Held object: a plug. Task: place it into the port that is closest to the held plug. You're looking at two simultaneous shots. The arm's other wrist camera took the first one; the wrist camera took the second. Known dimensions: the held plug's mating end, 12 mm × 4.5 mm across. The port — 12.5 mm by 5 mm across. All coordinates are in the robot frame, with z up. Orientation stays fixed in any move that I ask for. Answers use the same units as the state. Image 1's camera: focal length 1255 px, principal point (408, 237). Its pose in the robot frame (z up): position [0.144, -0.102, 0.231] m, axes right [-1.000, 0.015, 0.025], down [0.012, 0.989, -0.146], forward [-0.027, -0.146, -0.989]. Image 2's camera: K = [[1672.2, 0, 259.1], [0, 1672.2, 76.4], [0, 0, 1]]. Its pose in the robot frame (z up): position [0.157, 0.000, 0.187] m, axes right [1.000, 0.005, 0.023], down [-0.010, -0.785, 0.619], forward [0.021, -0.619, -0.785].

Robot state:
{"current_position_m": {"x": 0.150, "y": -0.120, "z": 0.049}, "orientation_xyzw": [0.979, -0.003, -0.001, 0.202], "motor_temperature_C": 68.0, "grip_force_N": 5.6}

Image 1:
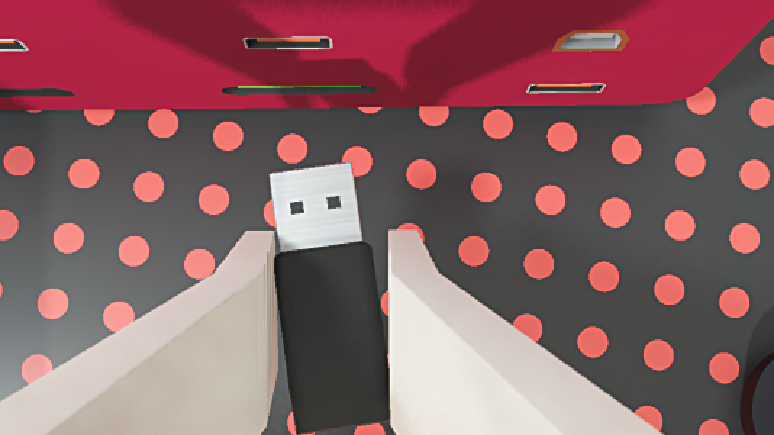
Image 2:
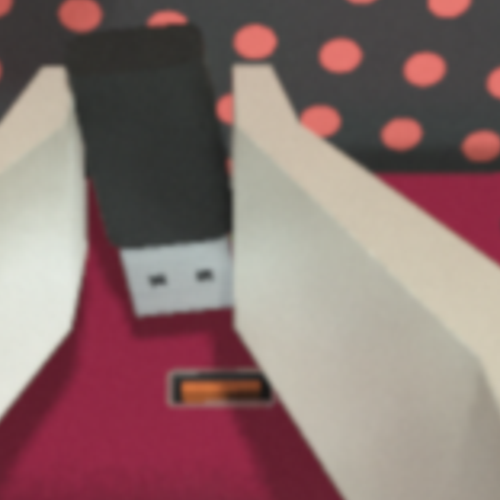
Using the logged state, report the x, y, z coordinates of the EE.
{"x": 0.150, "y": -0.120, "z": 0.049}

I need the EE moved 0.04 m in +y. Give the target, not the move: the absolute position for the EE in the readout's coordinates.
{"x": 0.150, "y": -0.080, "z": 0.049}
